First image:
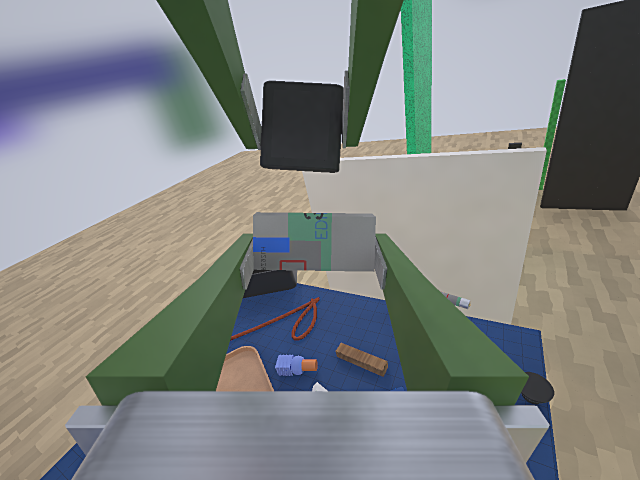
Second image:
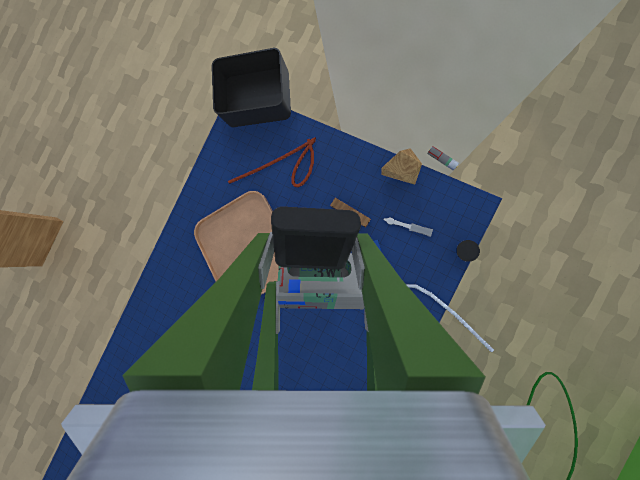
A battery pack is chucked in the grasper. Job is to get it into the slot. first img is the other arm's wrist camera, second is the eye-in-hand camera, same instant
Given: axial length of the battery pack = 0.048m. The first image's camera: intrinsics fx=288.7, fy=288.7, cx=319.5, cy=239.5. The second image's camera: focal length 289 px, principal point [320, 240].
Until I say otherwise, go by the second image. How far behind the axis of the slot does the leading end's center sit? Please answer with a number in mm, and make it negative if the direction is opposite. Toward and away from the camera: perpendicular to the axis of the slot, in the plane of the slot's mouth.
-5.8

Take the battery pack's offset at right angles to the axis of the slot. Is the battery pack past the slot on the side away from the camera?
No

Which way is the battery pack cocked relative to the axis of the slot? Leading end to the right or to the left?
Left

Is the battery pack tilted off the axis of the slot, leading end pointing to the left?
Yes

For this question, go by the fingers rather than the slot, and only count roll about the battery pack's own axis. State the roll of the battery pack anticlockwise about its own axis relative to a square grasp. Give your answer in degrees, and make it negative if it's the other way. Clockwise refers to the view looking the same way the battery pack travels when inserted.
0.0
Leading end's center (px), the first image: [299, 169]
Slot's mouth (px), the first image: [310, 212]
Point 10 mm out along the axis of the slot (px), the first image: [310, 197]
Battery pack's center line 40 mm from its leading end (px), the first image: [303, 101]
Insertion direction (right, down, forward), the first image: [-0.01, 1.00, 0.09]
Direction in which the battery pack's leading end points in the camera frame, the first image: [-0.06, 0.99, 0.09]
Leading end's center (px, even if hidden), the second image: [311, 258]
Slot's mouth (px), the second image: [319, 267]
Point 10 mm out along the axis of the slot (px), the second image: [319, 261]
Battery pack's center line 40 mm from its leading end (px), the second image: [315, 227]
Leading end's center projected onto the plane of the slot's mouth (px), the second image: [310, 273]
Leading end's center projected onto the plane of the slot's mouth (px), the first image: [299, 212]

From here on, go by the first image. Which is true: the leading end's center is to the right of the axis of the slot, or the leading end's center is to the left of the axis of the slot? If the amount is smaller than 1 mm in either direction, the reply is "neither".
Left

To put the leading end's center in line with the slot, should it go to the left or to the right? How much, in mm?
Right, 7.0 mm

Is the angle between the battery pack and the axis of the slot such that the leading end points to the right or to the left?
Left

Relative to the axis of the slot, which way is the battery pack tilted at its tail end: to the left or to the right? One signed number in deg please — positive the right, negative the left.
3.0
